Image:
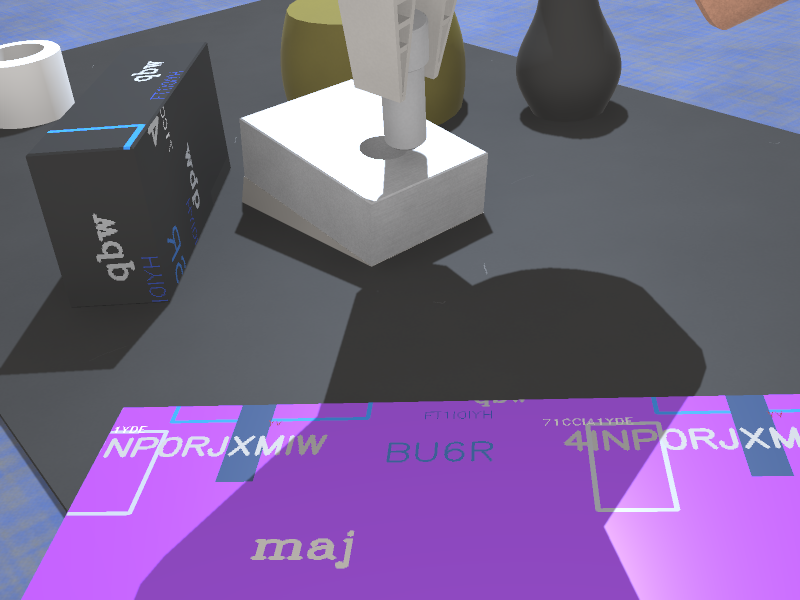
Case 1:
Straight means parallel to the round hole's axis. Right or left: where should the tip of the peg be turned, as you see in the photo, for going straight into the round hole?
left

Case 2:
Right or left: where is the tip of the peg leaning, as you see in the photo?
right

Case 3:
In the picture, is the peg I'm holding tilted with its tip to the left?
No

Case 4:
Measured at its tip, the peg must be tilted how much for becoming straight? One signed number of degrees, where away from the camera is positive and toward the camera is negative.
-6°

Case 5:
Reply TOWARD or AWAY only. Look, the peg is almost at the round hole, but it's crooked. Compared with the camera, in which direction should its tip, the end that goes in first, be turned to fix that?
TOWARD

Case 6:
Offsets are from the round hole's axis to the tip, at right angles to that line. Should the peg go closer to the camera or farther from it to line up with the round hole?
Farther

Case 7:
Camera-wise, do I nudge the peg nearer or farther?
farther

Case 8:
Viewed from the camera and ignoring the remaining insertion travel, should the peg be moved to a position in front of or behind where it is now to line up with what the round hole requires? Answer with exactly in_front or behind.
behind

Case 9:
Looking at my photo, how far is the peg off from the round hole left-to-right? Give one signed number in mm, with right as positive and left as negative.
+7.2 mm

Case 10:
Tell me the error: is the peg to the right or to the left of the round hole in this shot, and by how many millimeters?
To the right, 7.2 millimeters
